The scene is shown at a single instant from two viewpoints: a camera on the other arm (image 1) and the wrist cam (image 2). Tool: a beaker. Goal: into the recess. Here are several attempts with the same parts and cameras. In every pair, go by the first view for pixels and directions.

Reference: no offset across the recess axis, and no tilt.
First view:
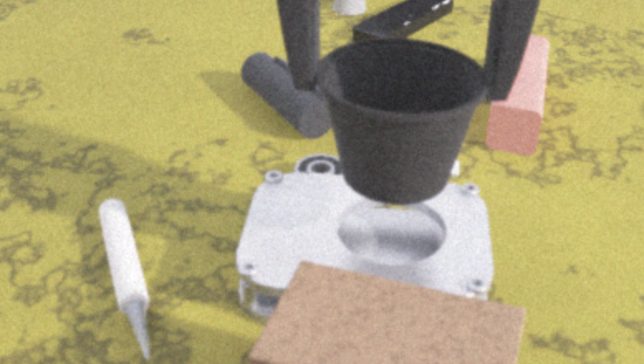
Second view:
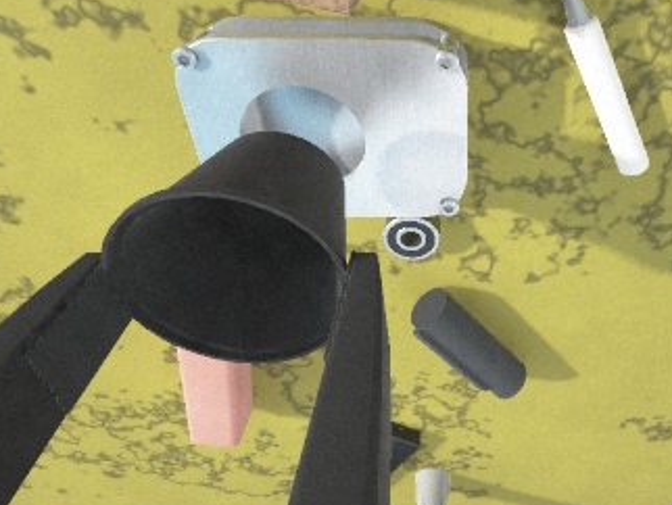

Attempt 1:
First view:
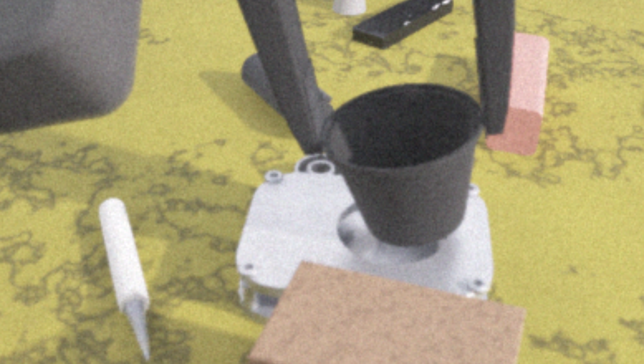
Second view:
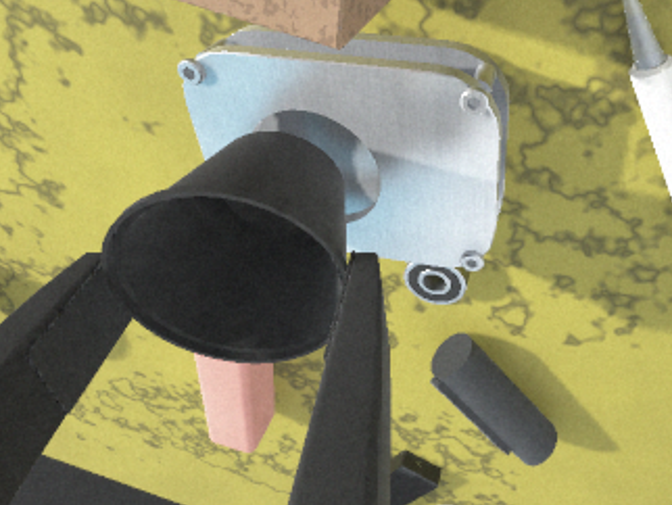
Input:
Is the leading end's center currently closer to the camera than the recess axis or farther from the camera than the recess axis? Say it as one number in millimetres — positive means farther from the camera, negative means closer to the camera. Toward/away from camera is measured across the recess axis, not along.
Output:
2.8
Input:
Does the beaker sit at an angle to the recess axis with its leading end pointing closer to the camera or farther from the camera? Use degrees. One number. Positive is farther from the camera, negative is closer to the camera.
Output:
2
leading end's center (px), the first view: (415, 213)
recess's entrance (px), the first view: (391, 227)
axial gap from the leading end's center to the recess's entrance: 4.6 mm

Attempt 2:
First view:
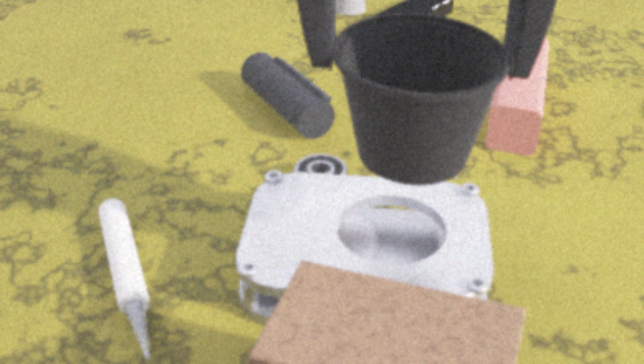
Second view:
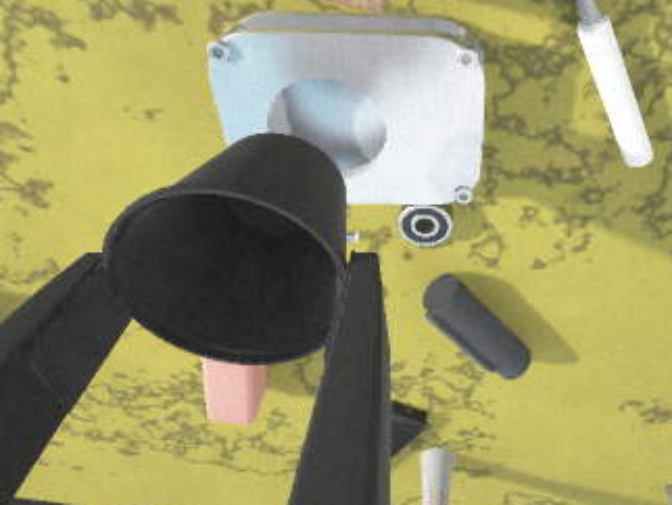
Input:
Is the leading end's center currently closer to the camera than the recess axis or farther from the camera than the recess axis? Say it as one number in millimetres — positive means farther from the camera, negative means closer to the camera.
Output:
-1.1
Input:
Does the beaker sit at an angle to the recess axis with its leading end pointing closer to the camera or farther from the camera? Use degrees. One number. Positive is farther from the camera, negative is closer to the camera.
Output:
2
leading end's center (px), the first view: (412, 152)
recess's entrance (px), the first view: (391, 227)
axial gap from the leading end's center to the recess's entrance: 29.9 mm

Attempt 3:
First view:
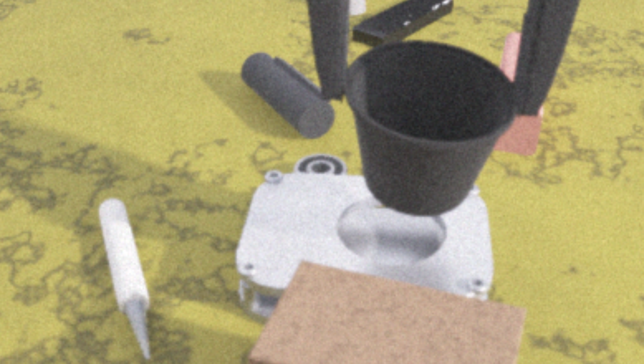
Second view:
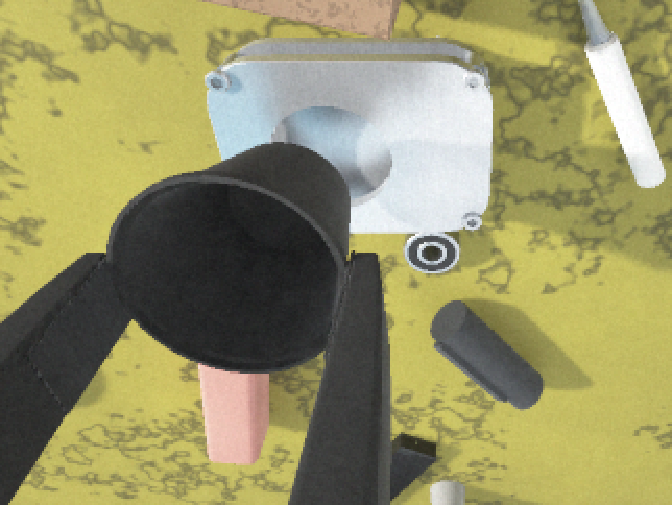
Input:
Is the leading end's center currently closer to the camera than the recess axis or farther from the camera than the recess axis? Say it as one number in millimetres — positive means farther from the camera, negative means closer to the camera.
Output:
-1.1
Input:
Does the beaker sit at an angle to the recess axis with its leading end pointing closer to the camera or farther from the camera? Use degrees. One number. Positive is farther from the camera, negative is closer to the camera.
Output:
8
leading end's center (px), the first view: (417, 178)
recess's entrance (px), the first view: (391, 227)
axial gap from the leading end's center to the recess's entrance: 20.7 mm

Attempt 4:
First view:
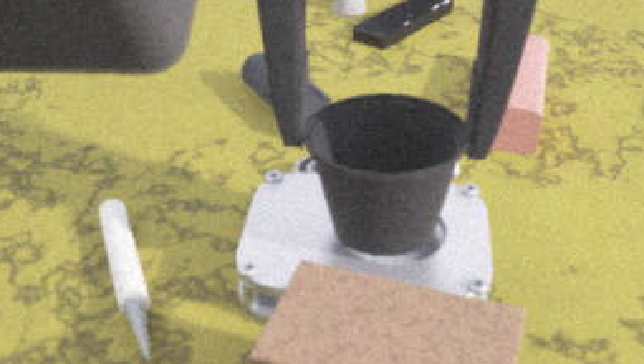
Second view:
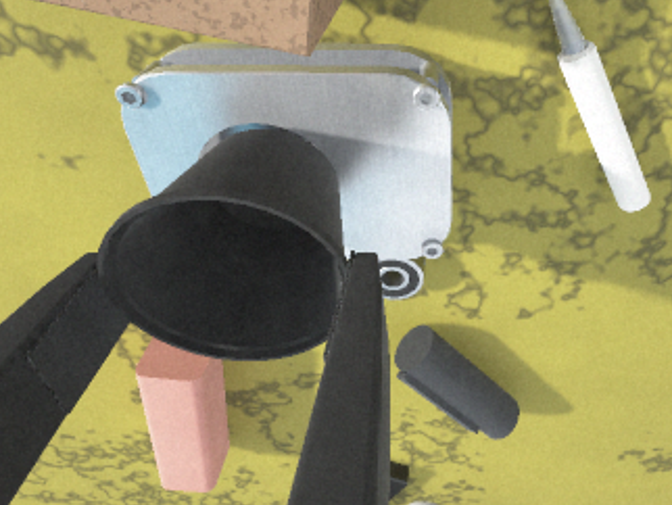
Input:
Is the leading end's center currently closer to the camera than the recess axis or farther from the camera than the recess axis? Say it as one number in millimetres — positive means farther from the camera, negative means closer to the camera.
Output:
-2.0
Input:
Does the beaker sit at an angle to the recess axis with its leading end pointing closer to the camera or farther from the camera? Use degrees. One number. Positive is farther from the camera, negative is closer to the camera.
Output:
-1
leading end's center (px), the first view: (384, 224)
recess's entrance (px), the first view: (391, 227)
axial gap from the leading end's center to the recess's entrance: 2.8 mm

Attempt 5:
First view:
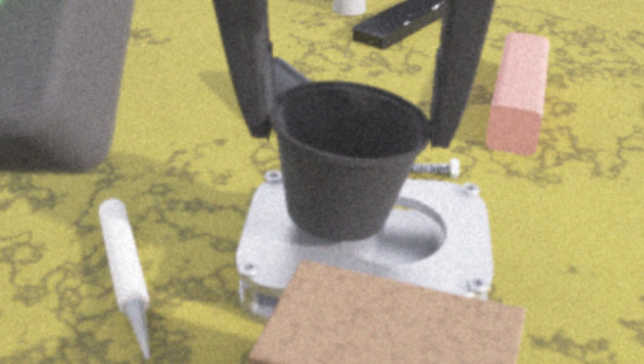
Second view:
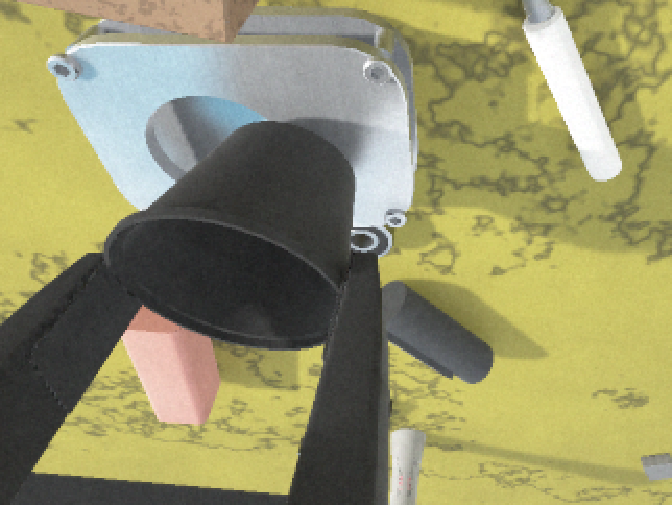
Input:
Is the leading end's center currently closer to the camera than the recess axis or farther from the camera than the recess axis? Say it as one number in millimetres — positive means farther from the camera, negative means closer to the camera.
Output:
2.2
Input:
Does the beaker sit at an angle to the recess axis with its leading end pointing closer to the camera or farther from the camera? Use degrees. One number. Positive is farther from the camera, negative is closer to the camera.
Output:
-2
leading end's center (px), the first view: (336, 210)
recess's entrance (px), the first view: (391, 227)
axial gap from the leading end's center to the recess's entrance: 4.5 mm
